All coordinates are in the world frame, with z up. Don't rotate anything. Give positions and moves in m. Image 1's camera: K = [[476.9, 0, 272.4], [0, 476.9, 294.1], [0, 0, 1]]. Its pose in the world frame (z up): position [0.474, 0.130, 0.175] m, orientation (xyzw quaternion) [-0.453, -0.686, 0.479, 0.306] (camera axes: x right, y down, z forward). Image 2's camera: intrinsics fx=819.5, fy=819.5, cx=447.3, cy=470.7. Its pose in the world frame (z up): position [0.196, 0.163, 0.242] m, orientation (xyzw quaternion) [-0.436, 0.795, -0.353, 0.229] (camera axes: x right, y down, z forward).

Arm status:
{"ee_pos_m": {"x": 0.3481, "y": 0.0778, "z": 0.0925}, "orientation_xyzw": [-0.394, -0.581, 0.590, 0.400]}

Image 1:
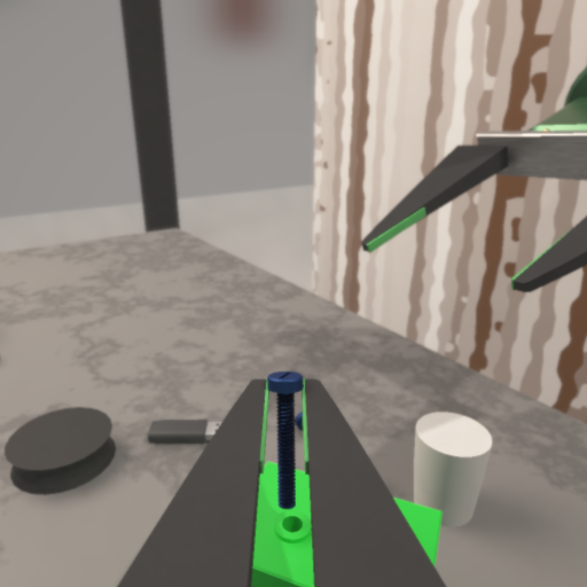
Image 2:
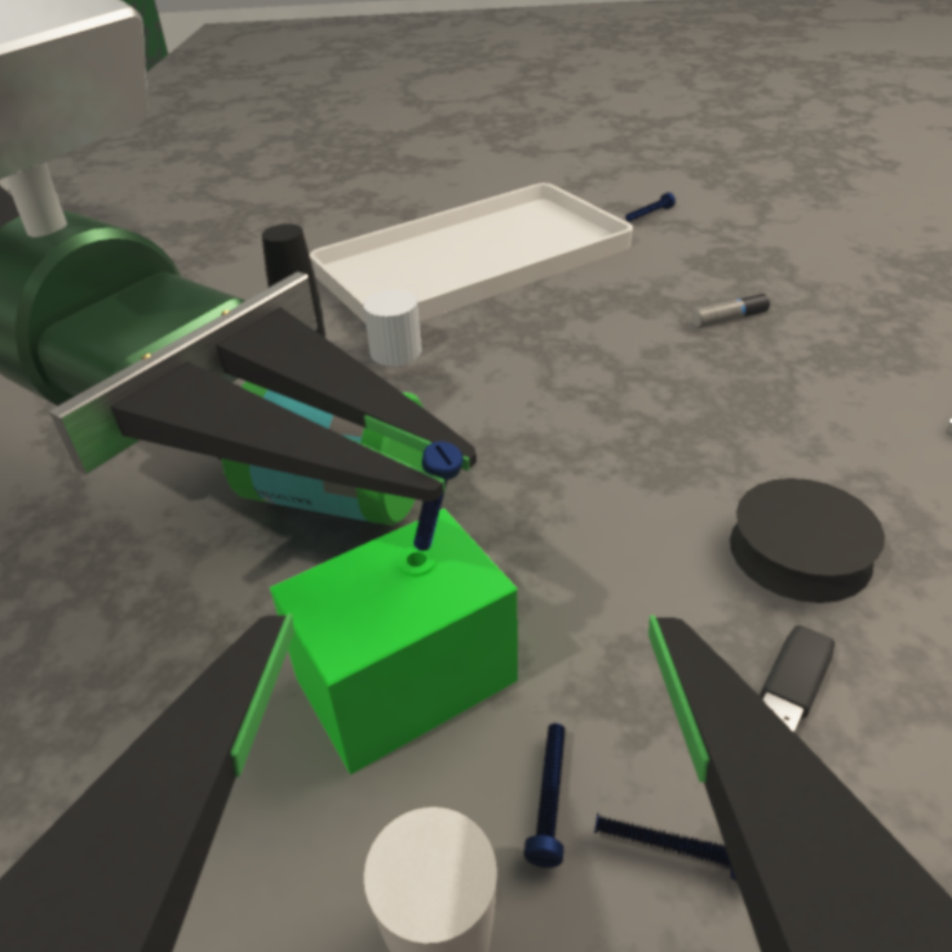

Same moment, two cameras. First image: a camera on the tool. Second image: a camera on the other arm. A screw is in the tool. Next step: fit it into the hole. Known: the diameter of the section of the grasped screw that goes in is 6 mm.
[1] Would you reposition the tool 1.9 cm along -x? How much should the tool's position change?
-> {"x": -0.0190, "y": 0.0000, "z": 0.0000}
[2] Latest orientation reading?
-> [-0.394, -0.581, 0.590, 0.400]
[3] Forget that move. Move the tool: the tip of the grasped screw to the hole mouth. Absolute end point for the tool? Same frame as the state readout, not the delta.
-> {"x": 0.3489, "y": 0.0800, "z": 0.0863}
